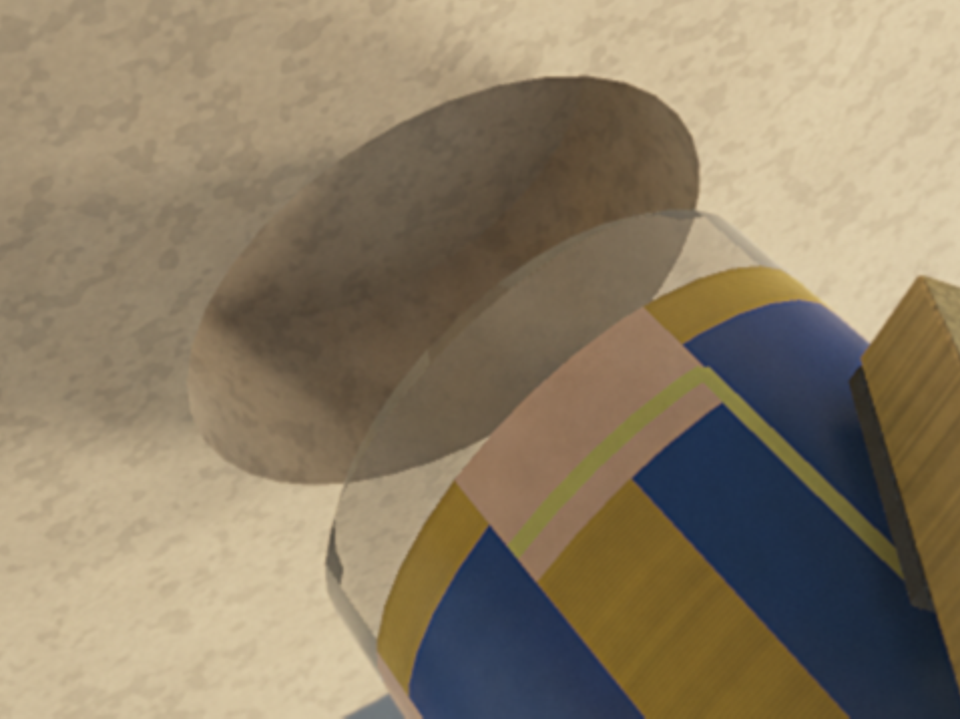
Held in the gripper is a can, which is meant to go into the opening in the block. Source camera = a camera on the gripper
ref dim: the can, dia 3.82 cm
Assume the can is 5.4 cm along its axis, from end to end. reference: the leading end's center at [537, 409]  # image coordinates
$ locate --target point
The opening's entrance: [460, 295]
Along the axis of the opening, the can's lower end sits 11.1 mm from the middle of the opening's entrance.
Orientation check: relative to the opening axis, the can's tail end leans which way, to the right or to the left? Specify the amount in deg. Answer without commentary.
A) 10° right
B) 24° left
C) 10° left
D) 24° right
A

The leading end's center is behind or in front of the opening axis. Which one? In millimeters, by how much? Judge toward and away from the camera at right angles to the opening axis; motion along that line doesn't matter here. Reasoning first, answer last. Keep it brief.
Leading end at [537, 409], opening at [460, 295]
Gap along the axis ≈ 11.1 mm
Pushed straight in, it lands at [468, 294]
Its miss has a component of 3.3 px away from the viewer
Scale that way ≈ 7.15 px/mm
Offset = 3.3 / 7.15 = 0.5 mm
Answer: Behind, 0.5 mm

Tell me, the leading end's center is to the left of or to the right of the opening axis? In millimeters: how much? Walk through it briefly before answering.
Leading end at [537, 409], opening at [460, 295]
Gap along the axis ≈ 11.1 mm
Pushed straight in, it lands at [468, 294]
Its miss has a component of 7.1 px to the right
Scale that way ≈ 13.14 px/mm
Offset = 7.1 / 13.14 = 0.5 mm
Answer: Right, 0.5 mm

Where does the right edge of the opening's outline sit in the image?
[695, 146]

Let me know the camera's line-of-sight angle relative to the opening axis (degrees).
58°

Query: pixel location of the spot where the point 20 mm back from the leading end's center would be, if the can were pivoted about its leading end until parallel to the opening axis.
[693, 666]

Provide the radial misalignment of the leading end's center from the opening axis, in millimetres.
0.7 mm
